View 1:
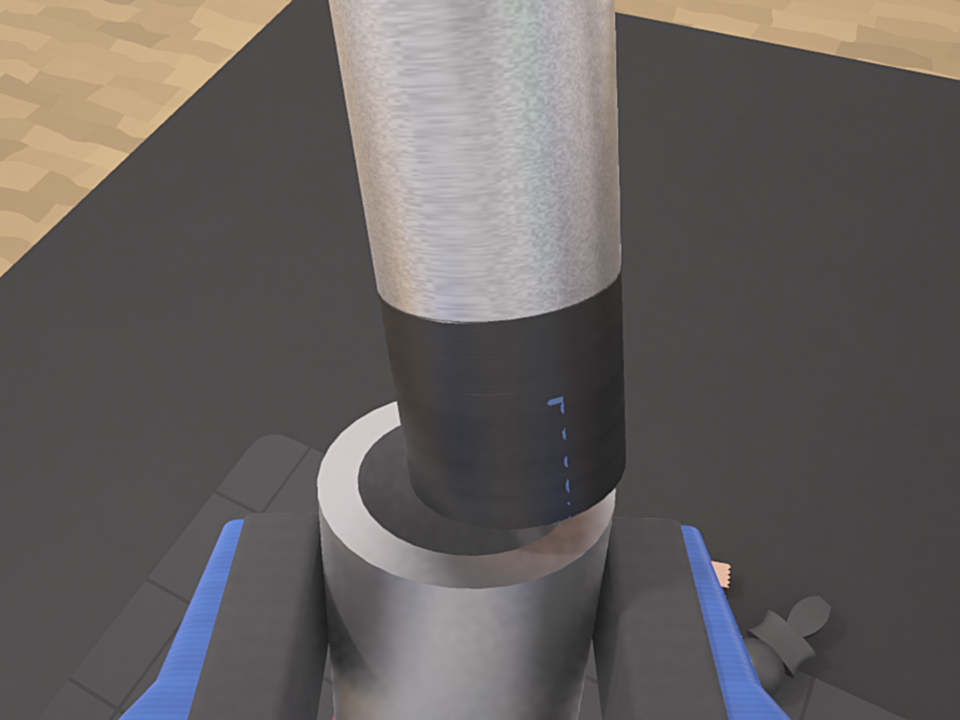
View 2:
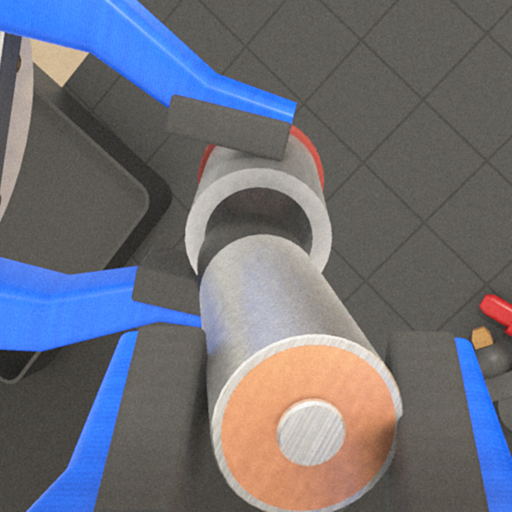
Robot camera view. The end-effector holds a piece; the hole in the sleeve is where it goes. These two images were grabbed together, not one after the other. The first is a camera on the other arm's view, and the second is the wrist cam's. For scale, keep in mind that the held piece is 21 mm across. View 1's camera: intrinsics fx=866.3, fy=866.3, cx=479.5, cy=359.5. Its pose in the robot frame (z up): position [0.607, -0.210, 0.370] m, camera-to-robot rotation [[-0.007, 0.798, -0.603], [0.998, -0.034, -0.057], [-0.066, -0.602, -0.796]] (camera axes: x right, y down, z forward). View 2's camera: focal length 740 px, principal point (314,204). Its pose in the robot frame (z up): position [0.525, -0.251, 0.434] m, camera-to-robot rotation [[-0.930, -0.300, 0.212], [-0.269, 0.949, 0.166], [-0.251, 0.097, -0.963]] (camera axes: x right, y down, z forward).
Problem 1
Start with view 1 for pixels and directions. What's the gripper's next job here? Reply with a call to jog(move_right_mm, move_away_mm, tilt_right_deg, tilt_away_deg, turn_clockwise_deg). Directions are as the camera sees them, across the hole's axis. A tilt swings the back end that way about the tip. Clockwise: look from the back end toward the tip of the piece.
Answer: jog(-4.8, 0.3, 9, -4, 0)
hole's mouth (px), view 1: (467,476)
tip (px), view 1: (516,462)
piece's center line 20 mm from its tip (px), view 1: (498,272)
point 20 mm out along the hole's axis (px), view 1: (475,298)
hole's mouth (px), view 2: (258,239)
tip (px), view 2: (250,264)
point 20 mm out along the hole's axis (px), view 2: (257,277)
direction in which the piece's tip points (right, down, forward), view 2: [-0.17, -0.17, 0.97]
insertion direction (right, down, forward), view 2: [-0.06, -0.29, 0.95]
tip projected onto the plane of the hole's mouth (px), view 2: (250,260)
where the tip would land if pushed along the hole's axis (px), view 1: (515,481)
